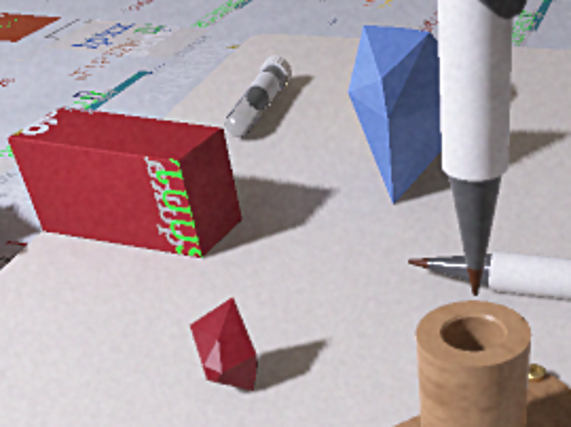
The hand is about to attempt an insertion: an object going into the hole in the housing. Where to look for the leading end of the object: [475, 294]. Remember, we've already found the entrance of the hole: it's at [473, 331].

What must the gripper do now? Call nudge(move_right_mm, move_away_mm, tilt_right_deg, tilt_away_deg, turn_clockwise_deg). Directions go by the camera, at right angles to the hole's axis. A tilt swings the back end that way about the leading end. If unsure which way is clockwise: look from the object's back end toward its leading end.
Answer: nudge(-0.4, 0.4, 0, 0, 0)
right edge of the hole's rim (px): [504, 332]
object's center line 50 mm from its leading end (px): [475, 50]
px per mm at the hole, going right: 4.4
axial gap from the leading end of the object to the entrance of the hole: 10 mm
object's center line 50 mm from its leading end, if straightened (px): [476, 49]
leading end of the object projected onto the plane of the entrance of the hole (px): [475, 332]
